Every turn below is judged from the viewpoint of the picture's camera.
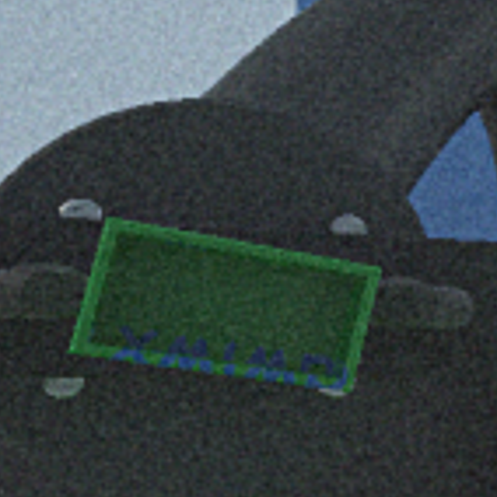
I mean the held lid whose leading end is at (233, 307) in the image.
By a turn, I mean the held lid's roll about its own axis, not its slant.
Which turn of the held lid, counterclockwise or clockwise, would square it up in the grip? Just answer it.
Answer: counterclockwise
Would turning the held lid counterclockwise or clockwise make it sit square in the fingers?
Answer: counterclockwise
